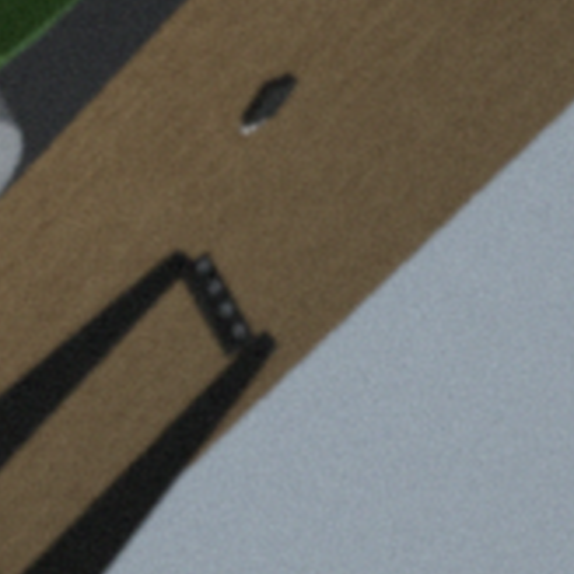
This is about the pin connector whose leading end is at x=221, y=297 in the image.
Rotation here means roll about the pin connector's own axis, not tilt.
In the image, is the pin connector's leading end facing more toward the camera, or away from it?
Toward
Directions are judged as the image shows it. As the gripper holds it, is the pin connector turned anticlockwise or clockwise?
Clockwise
